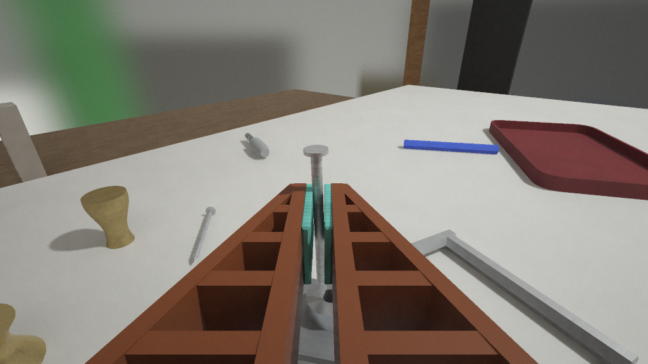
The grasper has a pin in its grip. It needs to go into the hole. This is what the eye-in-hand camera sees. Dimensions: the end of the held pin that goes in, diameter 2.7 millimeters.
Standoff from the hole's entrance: 0.2 mm
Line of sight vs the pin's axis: 43°
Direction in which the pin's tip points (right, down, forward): [0.03, 0.90, 0.44]
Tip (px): (322, 298)
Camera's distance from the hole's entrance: 9.9 cm
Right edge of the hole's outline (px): (339, 295)
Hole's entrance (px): (330, 295)
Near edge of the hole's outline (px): (330, 302)
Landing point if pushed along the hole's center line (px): (322, 298)
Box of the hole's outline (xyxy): [322, 289, 339, 302]
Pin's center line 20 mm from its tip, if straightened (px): (322, 244)
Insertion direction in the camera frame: [0.00, 0.90, 0.44]
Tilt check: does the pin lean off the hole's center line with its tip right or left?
Right
